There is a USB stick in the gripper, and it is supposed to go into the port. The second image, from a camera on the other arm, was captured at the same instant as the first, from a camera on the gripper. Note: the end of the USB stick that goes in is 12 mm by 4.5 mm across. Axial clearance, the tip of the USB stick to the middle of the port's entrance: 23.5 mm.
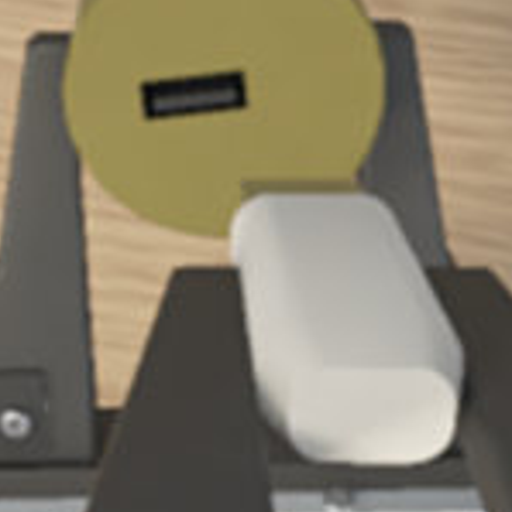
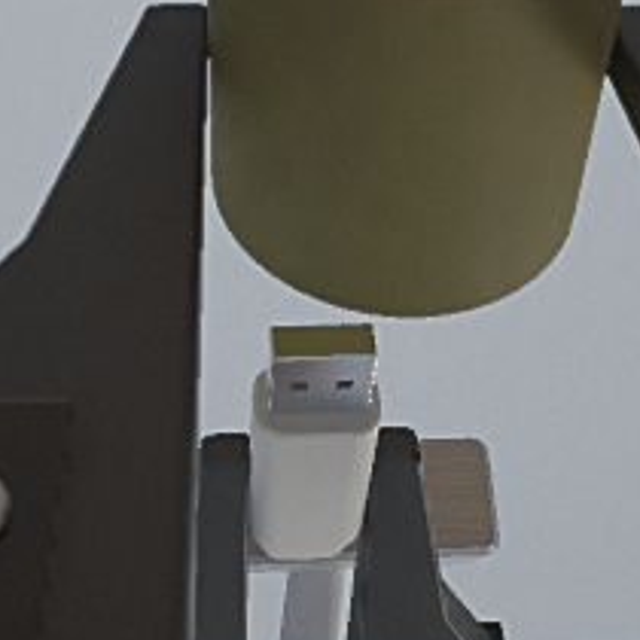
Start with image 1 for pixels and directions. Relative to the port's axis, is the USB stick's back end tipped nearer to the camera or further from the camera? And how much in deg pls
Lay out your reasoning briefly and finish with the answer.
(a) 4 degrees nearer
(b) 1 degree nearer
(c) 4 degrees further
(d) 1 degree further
If it were straight, the USB stick would be seen about 25° from end-on
It's seen about 21° from end-on
Its back end leans 25 - 21 = 4° nearer to the camera, so its tip points further from the camera
Answer: a
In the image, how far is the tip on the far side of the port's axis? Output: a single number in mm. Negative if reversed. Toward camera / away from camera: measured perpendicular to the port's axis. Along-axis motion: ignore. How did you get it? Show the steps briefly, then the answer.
Image 1: tip at (298, 199), port at (193, 95)
Image 2: tip at (322, 340), port at (424, 171)
Let g be the gap along the axis, d the offset away from image 1's camera, and s the offset to the right in image 1
s ≈ 9.6 mm
In image 1 it looks 11.4 mm out along the axis: 0.34 g + 0.94 d - 0.08 s = 11.4
In image 2 it looks 20.5 mm out along the axis: 0.71 g + 0.7 d + 0.06 s = 20.5
Solving: g = 23.8 mm, d = 4.3 mm
Answer: 4.3
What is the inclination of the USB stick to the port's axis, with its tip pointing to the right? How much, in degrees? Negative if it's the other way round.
-2
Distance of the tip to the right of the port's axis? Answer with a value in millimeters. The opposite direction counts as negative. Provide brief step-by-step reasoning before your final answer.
Tip at (298, 199), port at (193, 95)
Gap along the axis ≈ 23.5 mm
Pushed straight in, it lands at (280, 119)
Its miss has a component of 81.9 px to the right
Scale that way ≈ 8.5 px/mm
Offset = 81.9 / 8.5 = 9.6 mm
Answer: 9.6
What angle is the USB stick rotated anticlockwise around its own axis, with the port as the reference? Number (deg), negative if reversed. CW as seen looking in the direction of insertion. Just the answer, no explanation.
-8
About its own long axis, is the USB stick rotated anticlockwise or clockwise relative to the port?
Clockwise
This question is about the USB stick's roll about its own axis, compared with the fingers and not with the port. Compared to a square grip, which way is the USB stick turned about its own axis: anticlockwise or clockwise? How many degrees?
0 degrees
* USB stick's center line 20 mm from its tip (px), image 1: (323, 273)
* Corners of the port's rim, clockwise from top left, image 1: (138, 81), (244, 68), (249, 109), (143, 121)
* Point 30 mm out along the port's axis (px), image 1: (200, 197)
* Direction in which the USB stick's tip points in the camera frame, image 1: [0.01, -0.33, 0.94]
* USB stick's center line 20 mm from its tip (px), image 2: (312, 431)
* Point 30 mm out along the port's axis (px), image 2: (403, 350)
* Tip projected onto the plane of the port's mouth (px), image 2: (330, 196)
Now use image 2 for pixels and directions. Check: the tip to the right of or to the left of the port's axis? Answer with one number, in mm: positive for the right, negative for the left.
-9.5
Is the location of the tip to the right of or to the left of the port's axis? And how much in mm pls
9.5 mm left
